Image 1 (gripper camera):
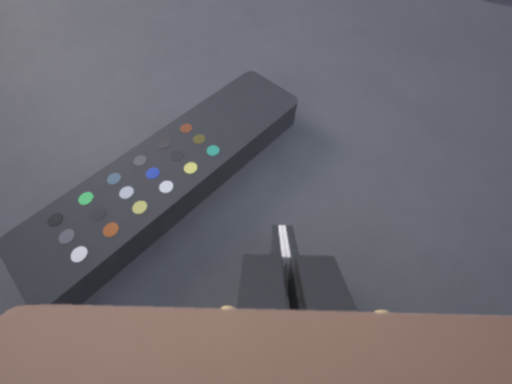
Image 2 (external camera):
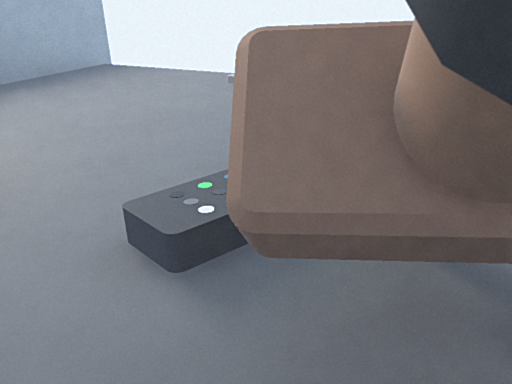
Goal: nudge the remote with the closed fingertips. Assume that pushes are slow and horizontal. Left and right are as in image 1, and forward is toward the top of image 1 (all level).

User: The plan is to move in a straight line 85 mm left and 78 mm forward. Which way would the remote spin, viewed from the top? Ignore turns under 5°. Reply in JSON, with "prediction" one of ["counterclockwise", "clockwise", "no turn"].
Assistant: {"prediction": "counterclockwise"}

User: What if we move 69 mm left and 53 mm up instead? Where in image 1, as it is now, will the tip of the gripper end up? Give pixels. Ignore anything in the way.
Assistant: (66, 192)

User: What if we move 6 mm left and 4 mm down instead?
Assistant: (269, 245)
